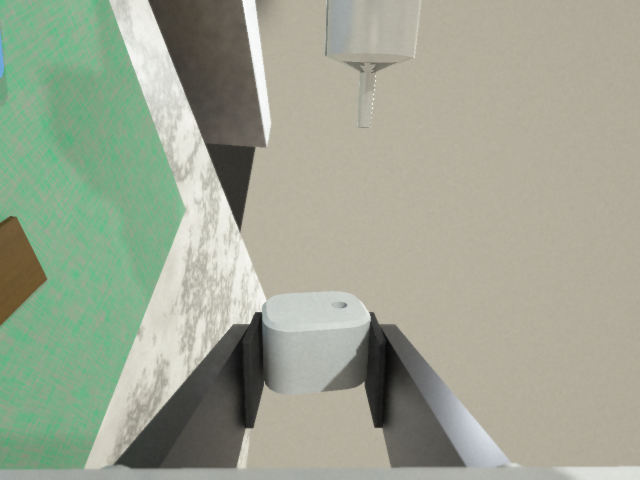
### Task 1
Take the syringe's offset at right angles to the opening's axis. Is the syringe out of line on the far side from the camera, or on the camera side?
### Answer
On the far side from the camera, 6 mm.
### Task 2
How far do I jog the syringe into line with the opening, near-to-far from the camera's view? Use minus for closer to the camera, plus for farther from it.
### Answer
-6 mm
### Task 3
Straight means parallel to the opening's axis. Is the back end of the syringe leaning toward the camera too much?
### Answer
Yes
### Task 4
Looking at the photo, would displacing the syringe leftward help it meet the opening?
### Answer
Yes
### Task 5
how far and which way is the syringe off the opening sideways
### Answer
4 mm right
